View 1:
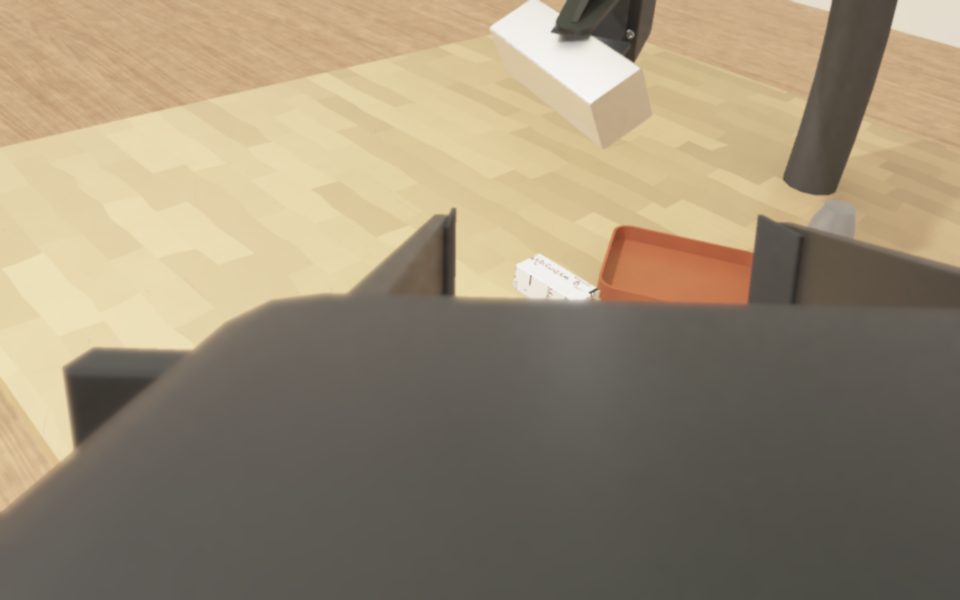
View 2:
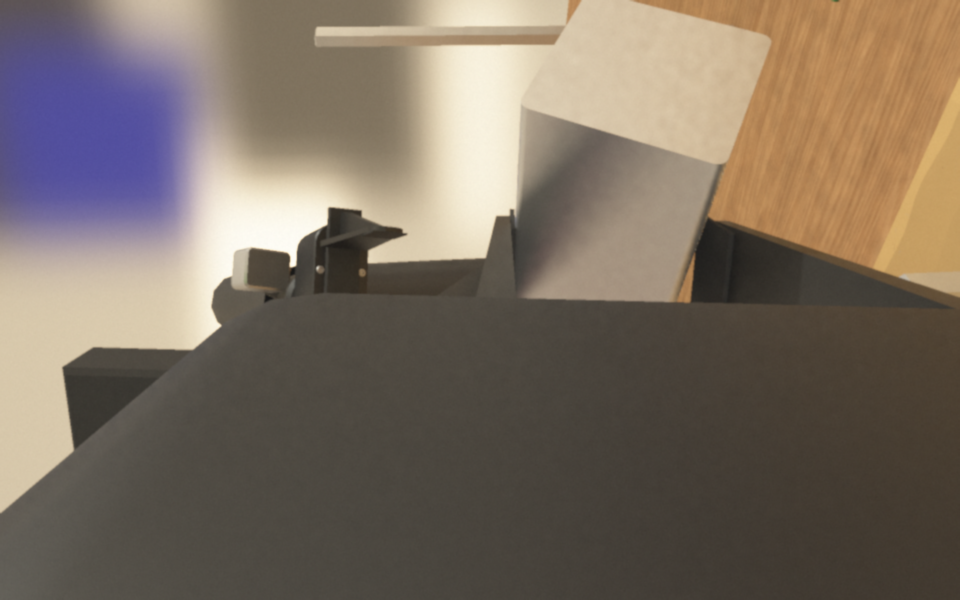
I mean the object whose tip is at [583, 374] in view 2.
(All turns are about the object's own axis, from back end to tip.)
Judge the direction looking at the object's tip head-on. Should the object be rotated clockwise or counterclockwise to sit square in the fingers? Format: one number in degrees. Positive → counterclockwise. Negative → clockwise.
-22
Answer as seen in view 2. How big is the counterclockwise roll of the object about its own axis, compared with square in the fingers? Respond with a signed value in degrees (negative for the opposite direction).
-22
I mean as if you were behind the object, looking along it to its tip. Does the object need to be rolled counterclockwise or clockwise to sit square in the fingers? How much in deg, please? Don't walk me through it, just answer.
22° counterclockwise
